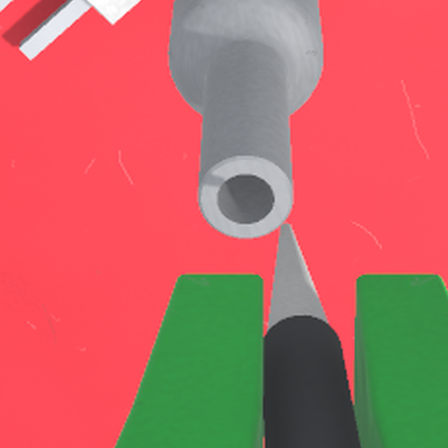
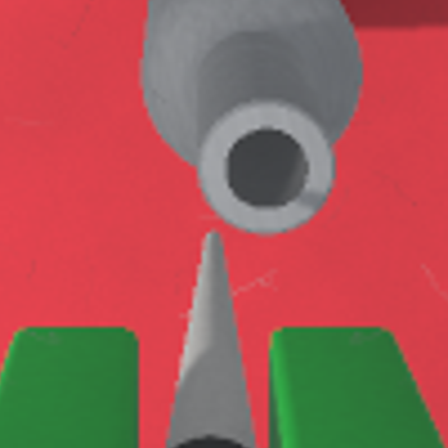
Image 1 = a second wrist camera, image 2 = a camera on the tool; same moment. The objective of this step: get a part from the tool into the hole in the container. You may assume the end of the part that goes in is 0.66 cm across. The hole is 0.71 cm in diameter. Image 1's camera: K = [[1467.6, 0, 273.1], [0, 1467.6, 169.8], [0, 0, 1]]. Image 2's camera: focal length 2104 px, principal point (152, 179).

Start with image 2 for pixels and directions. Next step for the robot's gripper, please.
Swing the part's tail end 12 degrees up in the image, pivoting on its leading end. Move the part 5 mm right and 3 mm up in the image. Then push it straight in.
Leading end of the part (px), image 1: (285, 228)
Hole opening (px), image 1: (245, 199)
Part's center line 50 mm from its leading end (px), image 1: (309, 424)
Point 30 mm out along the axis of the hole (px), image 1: (245, 340)
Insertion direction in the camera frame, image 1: [-0.02, -0.48, 0.88]
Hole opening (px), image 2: (266, 169)
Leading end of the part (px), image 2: (213, 238)
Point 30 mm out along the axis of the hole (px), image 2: (282, 266)
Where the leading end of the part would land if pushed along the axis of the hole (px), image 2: (211, 201)
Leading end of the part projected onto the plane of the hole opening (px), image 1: (283, 178)
